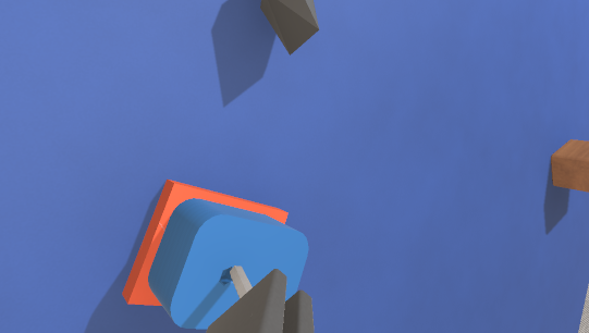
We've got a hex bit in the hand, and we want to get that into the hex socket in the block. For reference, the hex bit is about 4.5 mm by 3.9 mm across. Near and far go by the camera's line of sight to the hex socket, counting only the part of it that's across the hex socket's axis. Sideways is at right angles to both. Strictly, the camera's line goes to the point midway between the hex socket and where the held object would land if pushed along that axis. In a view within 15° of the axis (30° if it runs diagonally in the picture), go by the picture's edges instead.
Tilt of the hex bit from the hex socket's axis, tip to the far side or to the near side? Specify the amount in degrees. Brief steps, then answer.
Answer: Tip at (236, 272)
10 mm back along its center line: (241, 283)
If it were straight, that would be at (252, 285)
The difference has a component of 8.8 px to the near side
At about 2.74 px/mm, that's 8.8 / 2.74 = 3.2 mm
Its tail end leans asin(3.2 / 10) = 19° that way, so its tip points to the far side
Final answer: 19° to the far side
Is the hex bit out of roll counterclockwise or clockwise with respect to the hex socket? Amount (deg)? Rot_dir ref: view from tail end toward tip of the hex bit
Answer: 23° clockwise
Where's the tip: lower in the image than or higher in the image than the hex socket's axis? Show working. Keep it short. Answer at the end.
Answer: Tip at (236, 272), hex socket at (228, 276)
Gap along the axis ≈ 2.0 mm
Pushed straight in, it lands at (233, 269)
Its miss has a component of 8.6 px toward the top of the picture
Scale that way ≈ 3.56 px/mm
Offset = 8.6 / 3.56 = 2.4 mm
Final answer: Higher
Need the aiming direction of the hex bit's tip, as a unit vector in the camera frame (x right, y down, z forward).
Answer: [-0.32, 0.10, 0.94]
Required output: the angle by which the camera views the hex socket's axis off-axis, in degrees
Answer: 37
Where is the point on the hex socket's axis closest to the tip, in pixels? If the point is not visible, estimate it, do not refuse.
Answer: (231, 279)
